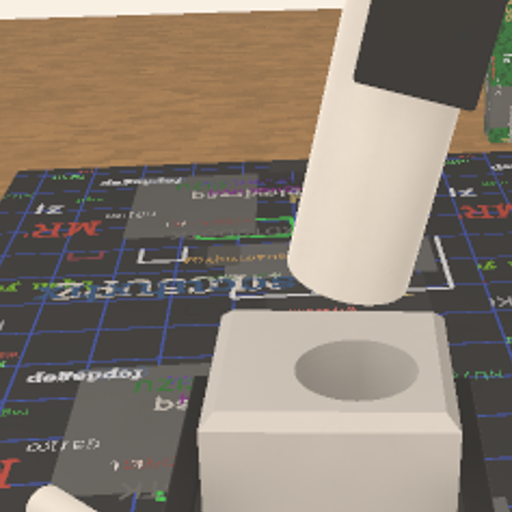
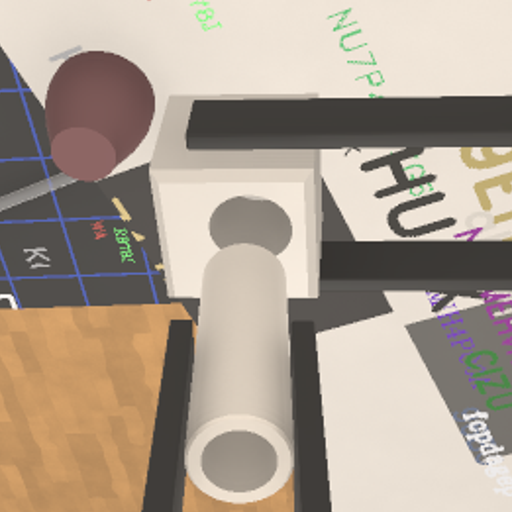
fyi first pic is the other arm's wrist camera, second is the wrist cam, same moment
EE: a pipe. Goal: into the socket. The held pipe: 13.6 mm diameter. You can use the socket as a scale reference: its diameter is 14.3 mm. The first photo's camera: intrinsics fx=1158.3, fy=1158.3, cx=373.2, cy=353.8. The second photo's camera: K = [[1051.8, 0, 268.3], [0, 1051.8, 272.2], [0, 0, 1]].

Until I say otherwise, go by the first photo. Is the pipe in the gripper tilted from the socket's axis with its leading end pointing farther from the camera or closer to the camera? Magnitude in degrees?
Farther, 5°
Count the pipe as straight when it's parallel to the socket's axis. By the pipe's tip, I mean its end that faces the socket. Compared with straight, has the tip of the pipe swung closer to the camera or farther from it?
farther
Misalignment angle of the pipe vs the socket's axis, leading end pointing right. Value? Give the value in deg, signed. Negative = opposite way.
-12
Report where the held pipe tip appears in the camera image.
(348, 270)
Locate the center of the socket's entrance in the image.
(356, 369)
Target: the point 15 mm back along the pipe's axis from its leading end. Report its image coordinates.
(380, 147)
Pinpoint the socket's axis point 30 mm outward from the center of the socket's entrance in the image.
(360, 114)
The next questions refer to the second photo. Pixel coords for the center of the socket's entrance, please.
(250, 229)
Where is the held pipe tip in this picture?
(244, 281)
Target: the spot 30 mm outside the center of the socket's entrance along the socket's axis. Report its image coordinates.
(233, 352)
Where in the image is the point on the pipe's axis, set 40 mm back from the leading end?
(240, 427)
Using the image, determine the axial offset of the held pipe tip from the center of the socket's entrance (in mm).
12.3 mm
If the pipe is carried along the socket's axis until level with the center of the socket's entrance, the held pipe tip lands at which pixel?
(250, 234)
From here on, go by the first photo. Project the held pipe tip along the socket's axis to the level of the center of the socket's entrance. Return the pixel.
(347, 368)
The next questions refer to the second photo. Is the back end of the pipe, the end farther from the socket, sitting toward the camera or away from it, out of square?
Toward the camera
